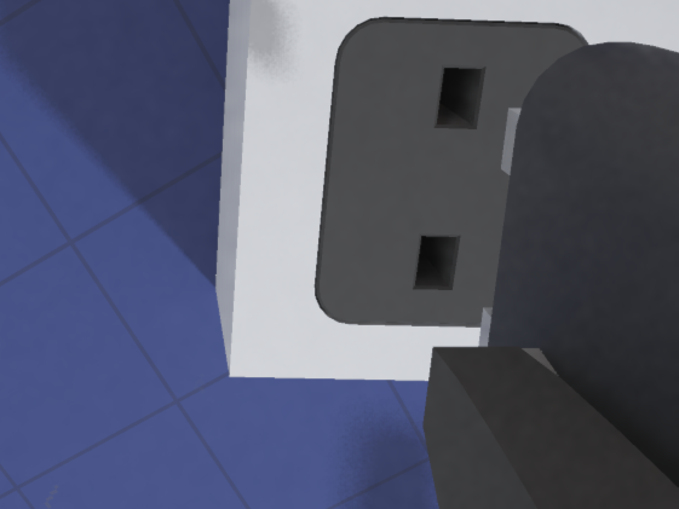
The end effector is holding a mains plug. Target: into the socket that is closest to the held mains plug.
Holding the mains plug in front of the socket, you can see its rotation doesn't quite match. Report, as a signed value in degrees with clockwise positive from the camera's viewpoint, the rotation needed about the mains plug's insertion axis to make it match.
+2.1 degrees

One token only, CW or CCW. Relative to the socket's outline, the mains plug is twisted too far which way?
CCW

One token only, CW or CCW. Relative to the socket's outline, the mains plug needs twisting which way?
CW
